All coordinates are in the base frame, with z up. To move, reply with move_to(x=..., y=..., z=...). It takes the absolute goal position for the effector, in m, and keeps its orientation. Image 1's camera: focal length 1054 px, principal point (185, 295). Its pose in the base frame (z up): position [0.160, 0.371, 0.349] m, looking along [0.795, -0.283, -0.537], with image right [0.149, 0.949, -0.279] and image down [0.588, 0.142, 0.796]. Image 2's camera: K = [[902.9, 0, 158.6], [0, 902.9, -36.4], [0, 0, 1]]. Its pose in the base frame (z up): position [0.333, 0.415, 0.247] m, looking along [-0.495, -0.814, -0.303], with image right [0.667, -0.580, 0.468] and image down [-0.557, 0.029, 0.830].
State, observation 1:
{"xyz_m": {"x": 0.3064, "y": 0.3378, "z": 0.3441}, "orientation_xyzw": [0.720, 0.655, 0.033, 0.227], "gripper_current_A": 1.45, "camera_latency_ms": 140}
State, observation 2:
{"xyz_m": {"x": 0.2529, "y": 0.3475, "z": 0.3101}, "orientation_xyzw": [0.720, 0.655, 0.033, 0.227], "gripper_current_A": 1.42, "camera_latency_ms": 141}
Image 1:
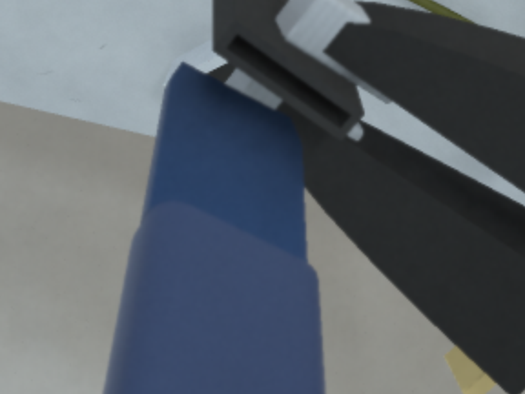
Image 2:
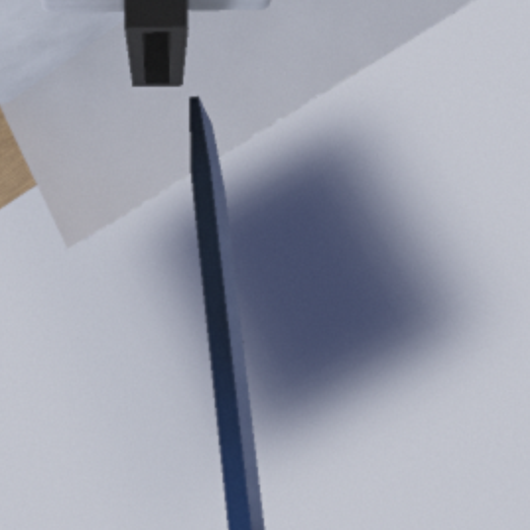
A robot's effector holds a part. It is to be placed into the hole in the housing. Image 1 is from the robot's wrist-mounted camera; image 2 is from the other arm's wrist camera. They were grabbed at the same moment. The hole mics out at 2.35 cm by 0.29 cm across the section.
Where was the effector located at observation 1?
{"x": 0.3064, "y": 0.3378, "z": 0.3441}
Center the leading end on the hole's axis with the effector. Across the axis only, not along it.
move_to(x=0.2542, y=0.3559, z=0.3078)
